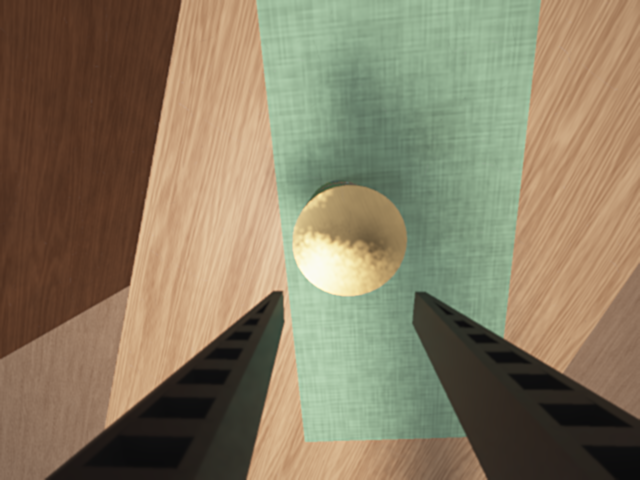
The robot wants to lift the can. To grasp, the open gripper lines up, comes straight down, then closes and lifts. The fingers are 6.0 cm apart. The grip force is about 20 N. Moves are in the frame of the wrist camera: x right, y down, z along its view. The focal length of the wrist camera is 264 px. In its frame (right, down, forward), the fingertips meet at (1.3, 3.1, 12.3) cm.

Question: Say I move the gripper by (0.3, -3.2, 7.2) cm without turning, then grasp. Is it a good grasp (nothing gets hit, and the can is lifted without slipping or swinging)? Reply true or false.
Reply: false
